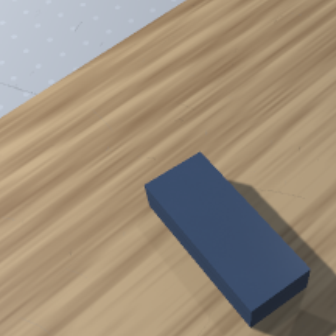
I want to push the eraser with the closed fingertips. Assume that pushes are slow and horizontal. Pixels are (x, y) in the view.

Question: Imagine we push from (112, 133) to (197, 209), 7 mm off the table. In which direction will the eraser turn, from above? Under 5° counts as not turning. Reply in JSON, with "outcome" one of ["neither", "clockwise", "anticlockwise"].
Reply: {"outcome": "neither"}
